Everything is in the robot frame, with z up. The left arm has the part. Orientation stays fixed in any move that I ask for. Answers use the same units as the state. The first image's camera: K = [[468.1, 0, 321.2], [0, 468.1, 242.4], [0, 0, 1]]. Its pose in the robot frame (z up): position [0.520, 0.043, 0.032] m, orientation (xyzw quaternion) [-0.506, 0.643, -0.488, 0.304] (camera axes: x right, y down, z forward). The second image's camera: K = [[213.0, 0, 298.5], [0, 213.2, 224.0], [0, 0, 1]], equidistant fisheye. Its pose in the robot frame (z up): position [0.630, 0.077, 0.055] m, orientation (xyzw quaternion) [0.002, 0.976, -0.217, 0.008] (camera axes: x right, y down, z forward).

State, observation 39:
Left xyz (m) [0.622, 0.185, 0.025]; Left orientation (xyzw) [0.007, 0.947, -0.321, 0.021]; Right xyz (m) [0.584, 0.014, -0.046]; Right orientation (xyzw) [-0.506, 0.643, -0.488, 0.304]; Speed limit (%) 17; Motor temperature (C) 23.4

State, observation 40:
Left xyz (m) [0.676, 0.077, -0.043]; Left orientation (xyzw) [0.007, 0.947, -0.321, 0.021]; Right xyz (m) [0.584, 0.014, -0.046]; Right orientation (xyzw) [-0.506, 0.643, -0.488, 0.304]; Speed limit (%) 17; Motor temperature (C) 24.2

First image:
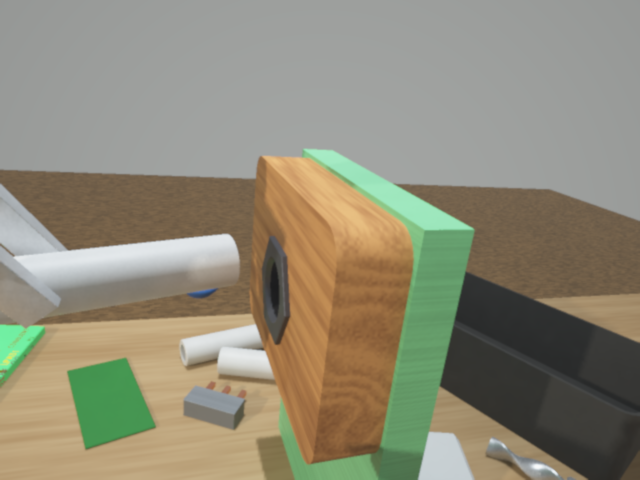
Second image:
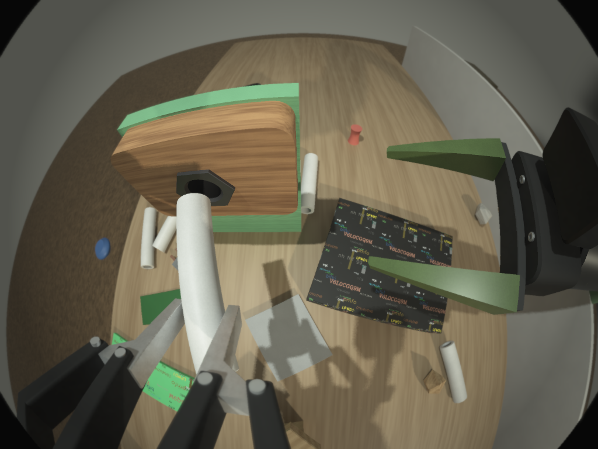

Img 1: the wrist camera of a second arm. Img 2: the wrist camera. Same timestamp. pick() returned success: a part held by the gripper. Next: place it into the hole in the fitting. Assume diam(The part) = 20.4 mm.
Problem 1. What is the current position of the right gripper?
[0.584, 0.014, -0.046]
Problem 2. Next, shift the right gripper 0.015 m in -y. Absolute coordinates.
[0.584, -0.001, -0.046]
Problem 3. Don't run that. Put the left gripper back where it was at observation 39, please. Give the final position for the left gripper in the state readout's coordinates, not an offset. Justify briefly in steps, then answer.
Now at [0.676, 0.077, -0.043]
Move by [-0.054, 0.108, 0.068]
x: 0.676 - 0.054 = 0.622
y: 0.077 + 0.108 = 0.185
z: -0.043 + 0.068 = 0.025
Answer: [0.622, 0.185, 0.025]
